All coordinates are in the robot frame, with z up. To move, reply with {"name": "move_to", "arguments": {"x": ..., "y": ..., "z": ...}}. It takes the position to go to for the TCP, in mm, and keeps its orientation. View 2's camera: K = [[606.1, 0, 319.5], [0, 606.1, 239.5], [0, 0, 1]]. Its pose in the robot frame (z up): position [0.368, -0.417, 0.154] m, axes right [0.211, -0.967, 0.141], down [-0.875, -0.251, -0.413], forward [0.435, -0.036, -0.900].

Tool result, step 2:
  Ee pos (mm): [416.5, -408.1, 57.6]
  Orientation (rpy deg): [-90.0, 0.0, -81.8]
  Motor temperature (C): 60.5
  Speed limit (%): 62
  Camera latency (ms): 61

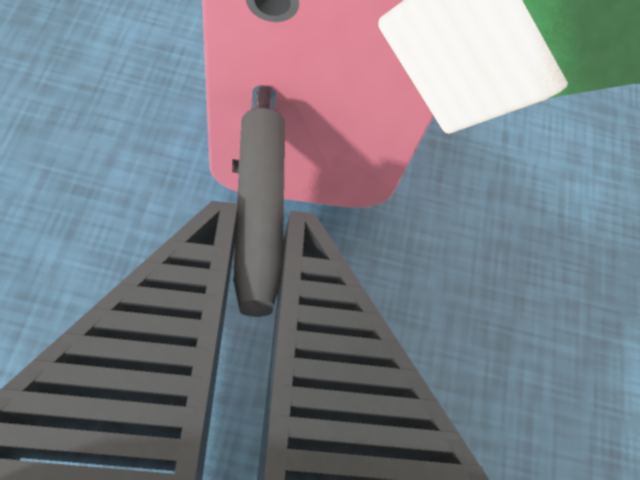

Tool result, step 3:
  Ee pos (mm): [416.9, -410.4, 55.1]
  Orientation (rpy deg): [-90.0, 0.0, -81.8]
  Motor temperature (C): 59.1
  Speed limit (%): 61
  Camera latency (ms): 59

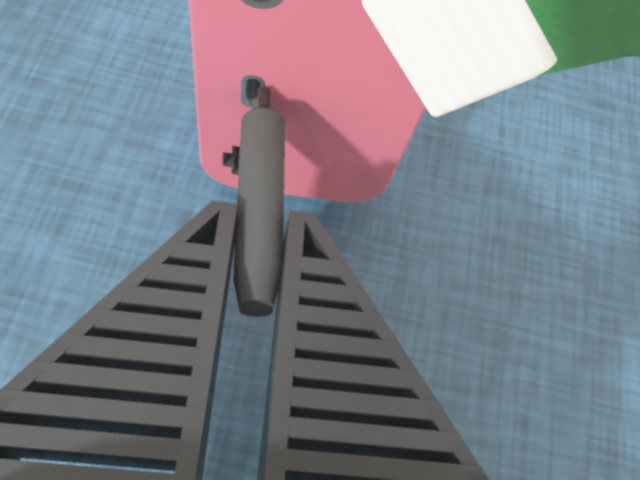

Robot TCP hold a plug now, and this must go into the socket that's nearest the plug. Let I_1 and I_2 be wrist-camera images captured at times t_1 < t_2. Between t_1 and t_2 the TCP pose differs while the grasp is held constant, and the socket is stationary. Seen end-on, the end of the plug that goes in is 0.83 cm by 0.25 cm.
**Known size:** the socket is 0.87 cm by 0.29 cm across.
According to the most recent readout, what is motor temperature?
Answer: 59.1 C

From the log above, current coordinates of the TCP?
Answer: [416.9, -410.4, 55.1]

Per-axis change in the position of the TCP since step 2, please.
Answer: [0.4, -2.3, -2.5]
